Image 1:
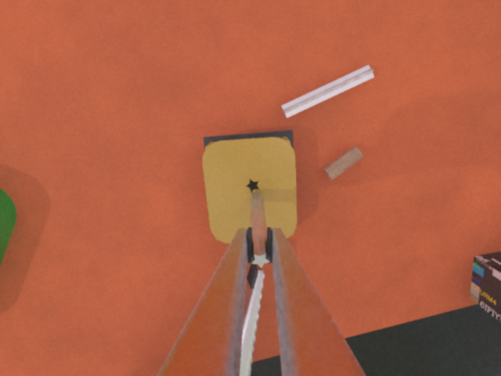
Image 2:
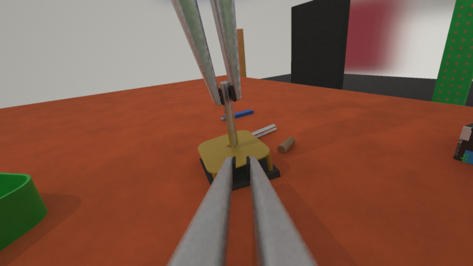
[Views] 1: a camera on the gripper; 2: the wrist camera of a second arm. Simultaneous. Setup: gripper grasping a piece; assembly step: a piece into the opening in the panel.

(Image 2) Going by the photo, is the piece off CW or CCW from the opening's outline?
It's off 20° CCW.
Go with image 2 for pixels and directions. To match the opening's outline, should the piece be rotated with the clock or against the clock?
with
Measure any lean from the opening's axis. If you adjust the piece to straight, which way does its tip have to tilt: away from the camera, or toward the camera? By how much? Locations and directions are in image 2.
Toward the camera, 9 degrees
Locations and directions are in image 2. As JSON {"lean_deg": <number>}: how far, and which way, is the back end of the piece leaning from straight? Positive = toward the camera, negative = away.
{"lean_deg": 9}
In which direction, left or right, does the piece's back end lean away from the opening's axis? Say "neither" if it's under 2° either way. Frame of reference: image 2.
Right
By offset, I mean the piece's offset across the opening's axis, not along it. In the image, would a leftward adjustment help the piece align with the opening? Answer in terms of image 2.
Yes
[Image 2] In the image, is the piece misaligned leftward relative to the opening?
No
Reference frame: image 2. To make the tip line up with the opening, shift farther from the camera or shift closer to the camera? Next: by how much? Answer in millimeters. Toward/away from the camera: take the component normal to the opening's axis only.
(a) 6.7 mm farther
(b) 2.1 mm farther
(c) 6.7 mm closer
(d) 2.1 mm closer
a
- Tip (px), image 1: (256, 196)
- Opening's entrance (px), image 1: (253, 185)
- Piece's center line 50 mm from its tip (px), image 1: (258, 236)
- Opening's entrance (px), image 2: (230, 145)
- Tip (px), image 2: (233, 144)
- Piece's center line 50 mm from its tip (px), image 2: (227, 103)
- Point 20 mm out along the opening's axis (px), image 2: (226, 129)
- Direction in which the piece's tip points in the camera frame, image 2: [0.12, 0.84, 0.53]
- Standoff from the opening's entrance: 3.1 mm
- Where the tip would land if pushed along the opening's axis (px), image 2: (234, 147)
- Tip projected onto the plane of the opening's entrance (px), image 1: (256, 195)
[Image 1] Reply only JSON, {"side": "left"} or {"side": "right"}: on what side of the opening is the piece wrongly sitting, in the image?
{"side": "right"}
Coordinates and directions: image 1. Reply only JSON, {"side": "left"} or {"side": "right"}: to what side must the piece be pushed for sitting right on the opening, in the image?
{"side": "left"}
